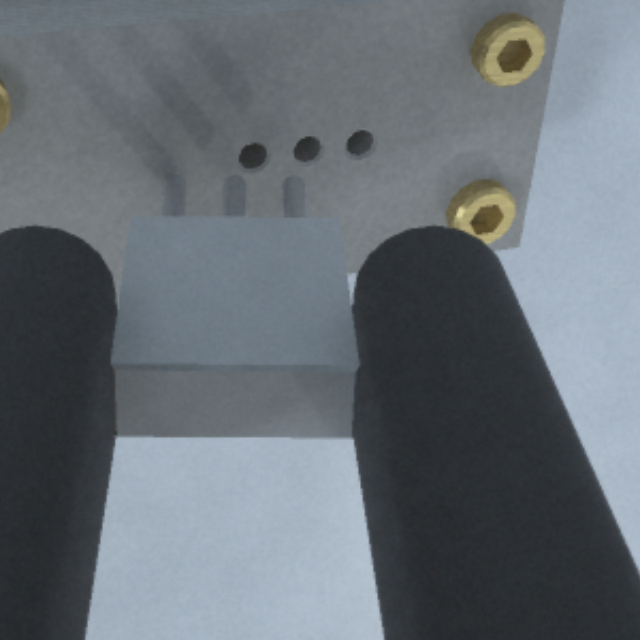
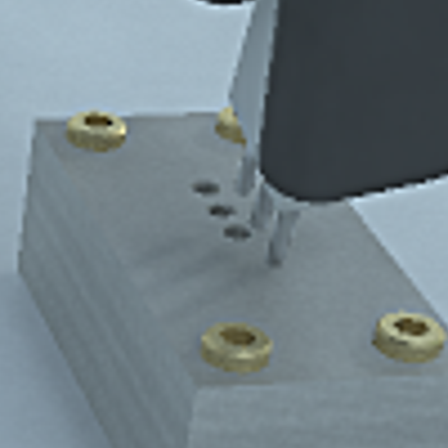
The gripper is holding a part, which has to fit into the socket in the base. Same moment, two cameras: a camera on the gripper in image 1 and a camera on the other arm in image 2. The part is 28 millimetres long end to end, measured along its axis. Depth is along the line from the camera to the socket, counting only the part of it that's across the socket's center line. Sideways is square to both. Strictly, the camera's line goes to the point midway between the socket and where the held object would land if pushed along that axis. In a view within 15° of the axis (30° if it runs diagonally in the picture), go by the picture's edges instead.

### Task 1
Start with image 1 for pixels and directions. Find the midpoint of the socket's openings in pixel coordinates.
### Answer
(308,151)

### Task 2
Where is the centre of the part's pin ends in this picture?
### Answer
(234,185)

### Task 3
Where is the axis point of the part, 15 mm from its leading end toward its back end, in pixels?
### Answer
(234,287)

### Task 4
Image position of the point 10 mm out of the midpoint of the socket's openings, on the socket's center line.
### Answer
(351,213)

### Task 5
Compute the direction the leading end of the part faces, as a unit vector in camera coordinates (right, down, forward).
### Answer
[0.00, -0.41, 0.91]

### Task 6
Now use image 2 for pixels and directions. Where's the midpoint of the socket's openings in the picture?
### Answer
(220,209)

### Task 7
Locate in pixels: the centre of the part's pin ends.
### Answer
(258,224)

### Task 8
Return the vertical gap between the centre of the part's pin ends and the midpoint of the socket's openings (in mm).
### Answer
2.0

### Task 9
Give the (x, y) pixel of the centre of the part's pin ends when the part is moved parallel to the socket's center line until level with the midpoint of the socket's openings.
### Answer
(255,241)

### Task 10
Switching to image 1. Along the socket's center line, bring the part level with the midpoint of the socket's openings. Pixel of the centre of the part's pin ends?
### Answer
(227,173)

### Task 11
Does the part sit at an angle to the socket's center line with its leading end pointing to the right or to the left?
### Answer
right

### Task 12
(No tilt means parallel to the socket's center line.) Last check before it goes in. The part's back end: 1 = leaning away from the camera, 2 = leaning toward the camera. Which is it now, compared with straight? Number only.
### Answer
2

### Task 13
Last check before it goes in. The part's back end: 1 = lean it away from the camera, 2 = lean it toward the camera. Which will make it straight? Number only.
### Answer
1

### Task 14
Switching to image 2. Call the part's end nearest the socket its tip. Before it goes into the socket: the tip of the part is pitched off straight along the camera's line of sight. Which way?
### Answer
Away from the lens
